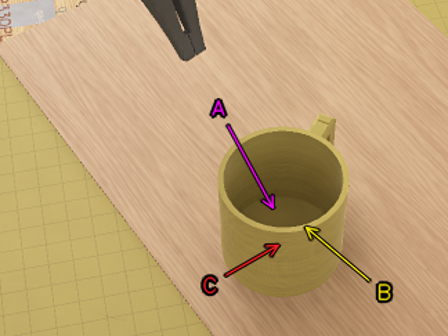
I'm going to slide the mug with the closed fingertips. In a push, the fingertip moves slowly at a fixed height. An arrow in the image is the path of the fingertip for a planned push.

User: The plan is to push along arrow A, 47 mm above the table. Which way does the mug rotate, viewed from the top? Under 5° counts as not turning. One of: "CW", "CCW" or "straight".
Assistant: CCW
